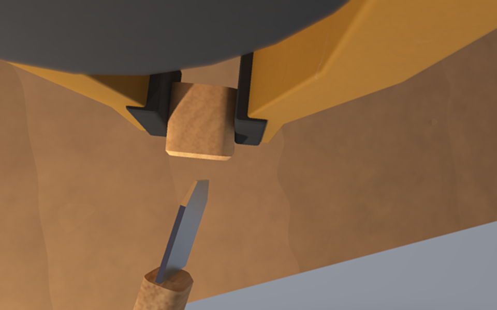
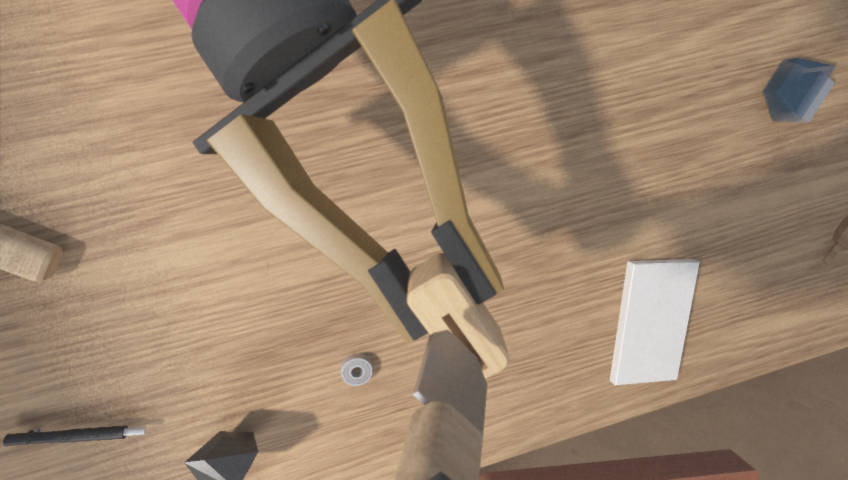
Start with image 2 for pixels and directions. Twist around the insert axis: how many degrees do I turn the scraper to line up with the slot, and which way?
10.6°, clockwise
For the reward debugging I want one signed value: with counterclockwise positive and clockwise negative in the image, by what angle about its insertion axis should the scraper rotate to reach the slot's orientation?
-10.6°
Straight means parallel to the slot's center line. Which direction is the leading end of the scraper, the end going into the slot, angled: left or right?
right
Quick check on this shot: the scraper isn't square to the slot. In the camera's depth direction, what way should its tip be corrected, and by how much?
Away from the camera, 4.9°
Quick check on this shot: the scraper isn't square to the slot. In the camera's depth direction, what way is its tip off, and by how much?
Toward the camera, 4.9°
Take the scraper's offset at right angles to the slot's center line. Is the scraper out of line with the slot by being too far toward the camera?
Yes
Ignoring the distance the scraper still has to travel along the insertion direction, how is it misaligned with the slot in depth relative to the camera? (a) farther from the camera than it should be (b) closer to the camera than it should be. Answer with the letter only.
b
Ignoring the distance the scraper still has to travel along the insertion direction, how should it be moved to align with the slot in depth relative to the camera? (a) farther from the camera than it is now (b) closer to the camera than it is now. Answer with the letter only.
a
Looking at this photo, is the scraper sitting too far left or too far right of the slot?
It's sitting too far left.
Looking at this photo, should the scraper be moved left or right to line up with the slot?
It should be moved right.
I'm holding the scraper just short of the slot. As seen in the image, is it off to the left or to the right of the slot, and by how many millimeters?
To the left, 1 mm
